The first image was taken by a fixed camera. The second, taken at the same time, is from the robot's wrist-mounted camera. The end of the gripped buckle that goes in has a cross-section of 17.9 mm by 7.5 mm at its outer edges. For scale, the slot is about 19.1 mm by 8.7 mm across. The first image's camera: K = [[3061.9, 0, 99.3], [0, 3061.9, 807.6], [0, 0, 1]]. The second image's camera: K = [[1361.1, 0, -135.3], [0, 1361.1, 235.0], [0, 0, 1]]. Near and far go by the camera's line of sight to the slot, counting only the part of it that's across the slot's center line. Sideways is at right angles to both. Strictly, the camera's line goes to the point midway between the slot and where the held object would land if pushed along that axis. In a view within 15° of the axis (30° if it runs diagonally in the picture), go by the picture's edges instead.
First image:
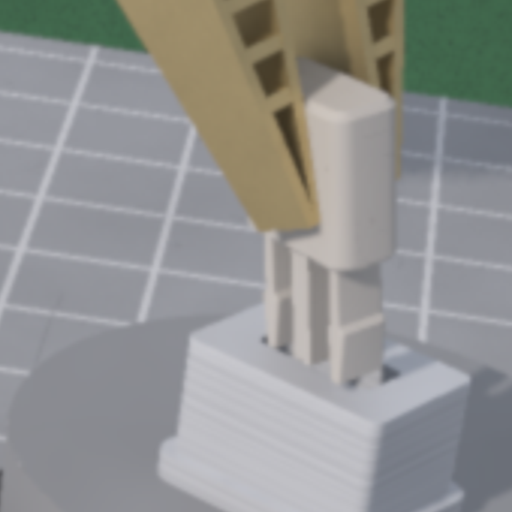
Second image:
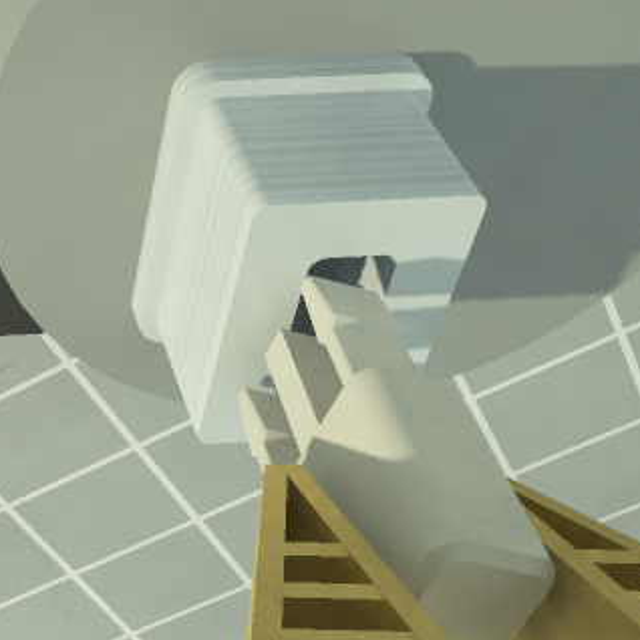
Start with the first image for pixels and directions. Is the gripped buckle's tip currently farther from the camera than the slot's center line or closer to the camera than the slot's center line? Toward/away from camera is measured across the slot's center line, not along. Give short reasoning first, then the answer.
The first image: tip at [324, 356], slot at [330, 356]
The second image: tip at [306, 348], slot at [332, 328]
Let g be the gap along the axis, d the offset away from the first image's camera, and s the offset to the right in the first image
s ≈ -0.7 mm
In the first image it looks 0.0 mm out along the axis: 0.91 g + 0.43 d = 0.0
In the second image it looks -3.1 mm across the axis (right is positive): 1.0 d + 0.05 s = -3.1
Solving: g = 1.4 mm, d = -3.1 mm
So: Closer

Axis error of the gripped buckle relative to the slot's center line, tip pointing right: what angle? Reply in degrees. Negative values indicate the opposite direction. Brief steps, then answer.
Tip at [324, 356]
30 mm back along its center line: [319, 144]
If it were straight, that would be at [359, 145]
The difference has a component of 38.8 px left
At about 7.76 px/mm, that's 38.8 / 7.76 = 5.0 mm
Its rear end leans asin(5.0 / 30) = 10° that way, so its tip points right
So: 10

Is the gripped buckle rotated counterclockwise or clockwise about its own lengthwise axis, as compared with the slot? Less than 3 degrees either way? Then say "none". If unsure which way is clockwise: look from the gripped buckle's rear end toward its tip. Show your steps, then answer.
Across its tip, its midline runs from [302, 364] to [347, 348]
Matched to the slot, that would run from [307, 366] to [341, 346]
So it's rolled about 16° clockwise
So: Clockwise

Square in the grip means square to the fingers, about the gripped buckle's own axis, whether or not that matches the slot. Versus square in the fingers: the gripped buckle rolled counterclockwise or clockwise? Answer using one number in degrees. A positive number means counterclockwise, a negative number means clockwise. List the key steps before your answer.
Across its tip, its midline runs from [302, 364] to [347, 348]
Square in the fingers, that would run from [307, 366] to [341, 346]
So it's rolled about 15° clockwise
So: -15
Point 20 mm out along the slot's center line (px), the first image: [352, 219]
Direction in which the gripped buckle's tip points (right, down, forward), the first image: [0.06, 0.83, 0.56]
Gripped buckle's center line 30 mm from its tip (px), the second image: [401, 576]
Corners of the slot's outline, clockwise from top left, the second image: [311, 258], [400, 254], [351, 392], [270, 397]
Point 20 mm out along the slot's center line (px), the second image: [411, 487]
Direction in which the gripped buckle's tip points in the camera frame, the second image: [0.02, -0.54, 0.84]
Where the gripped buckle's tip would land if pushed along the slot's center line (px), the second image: [301, 337]
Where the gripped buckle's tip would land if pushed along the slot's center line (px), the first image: [323, 365]
